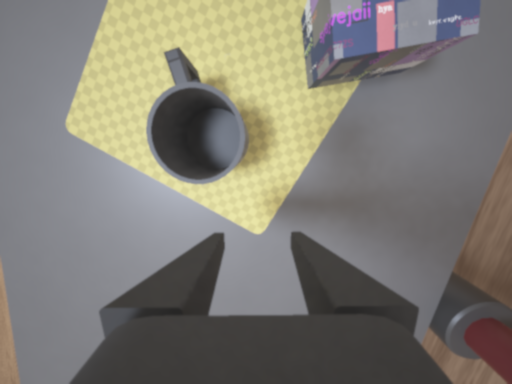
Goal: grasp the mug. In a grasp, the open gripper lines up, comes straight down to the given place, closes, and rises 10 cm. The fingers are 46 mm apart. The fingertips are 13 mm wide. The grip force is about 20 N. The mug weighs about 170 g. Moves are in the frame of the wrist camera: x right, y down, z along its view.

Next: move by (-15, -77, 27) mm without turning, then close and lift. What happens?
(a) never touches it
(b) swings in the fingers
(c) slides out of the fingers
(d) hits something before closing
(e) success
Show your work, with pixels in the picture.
Open fingertips: (212, 140) and (267, 139)
Their height above the table: 56 mm
Way in: clear.
The fingers overlap it by 24 mm from their tips.
Width at the pads: 4 mm
Once gripped, the pads press on it about 10° from head-on.
Weight: about 170 g
Center of mass: (207, 131), 36 mm horizontally from the middle of where it's gripped
The pads can hold that.
Answer: e
